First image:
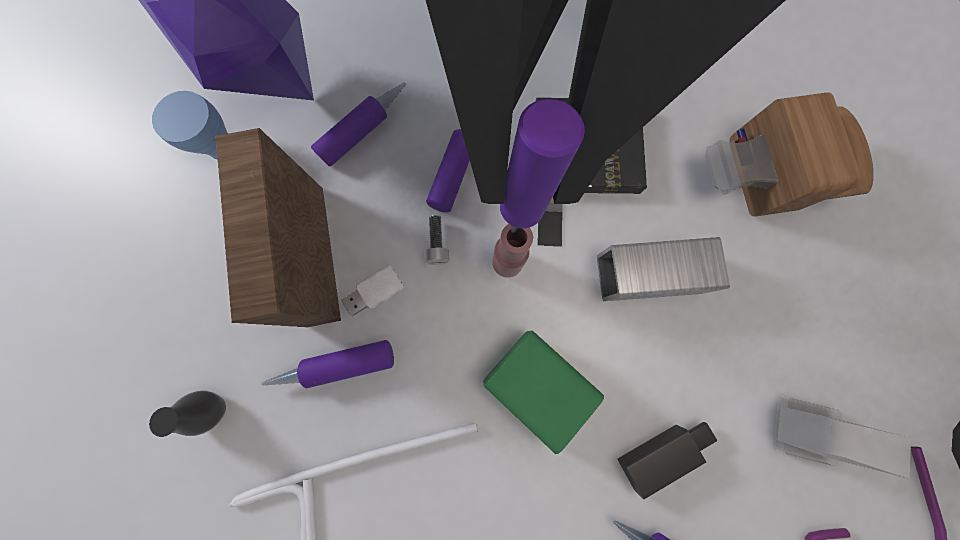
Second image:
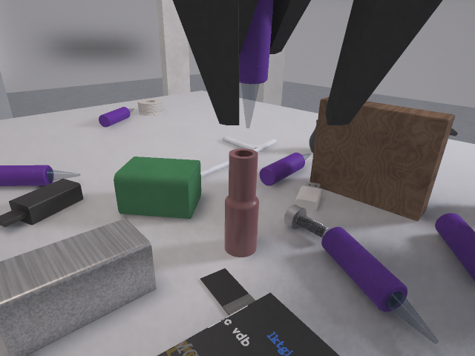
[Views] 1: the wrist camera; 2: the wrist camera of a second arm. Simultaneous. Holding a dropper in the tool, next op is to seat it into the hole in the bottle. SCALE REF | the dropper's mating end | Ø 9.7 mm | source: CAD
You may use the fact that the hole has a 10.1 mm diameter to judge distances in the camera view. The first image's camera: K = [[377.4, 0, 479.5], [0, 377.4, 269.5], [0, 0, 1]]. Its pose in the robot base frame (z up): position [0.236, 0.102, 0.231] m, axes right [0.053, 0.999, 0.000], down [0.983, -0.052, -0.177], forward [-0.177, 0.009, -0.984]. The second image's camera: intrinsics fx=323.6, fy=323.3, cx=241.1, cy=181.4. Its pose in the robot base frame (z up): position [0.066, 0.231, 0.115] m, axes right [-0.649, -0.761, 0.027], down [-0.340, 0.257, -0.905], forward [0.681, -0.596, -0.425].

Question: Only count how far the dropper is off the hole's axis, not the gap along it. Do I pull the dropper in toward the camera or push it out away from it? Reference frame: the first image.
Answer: Push it out away from the camera, 1.6 mm.

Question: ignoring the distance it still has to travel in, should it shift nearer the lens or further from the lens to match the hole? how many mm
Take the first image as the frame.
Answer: further from the lens, 1.6 mm

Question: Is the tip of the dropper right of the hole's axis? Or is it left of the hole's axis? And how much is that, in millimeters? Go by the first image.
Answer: Left, 2.5 mm

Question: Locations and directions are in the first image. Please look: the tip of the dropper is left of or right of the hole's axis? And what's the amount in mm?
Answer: Left, 2.5 mm

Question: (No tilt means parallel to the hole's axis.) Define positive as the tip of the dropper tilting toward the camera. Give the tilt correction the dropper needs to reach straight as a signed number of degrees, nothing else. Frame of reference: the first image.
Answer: -4.5

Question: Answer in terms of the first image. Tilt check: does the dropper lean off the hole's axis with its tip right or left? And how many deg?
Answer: Left, 0.9 degrees
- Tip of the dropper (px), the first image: [513, 230]
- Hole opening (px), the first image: [517, 237]
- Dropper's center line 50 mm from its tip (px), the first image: [533, 176]
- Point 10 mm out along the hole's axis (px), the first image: [519, 231]
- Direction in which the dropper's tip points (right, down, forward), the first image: [-0.04, 0.25, 0.97]
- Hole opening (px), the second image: [243, 153]
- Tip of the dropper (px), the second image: [247, 127]
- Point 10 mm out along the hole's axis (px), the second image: [244, 135]
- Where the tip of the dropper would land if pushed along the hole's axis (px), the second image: [246, 152]
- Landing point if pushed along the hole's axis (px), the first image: [511, 238]
